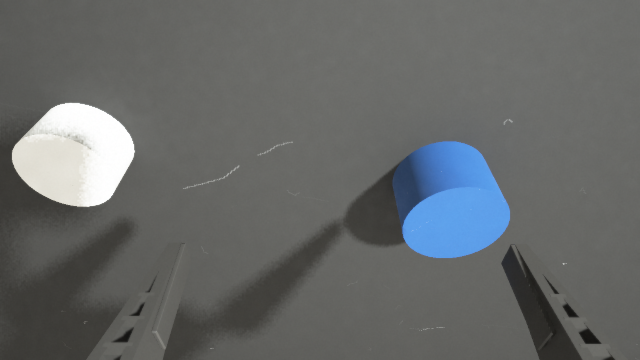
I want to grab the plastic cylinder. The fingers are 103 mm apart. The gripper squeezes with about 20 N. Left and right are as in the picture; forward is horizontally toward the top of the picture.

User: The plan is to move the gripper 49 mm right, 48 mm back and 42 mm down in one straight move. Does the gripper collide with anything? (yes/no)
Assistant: no
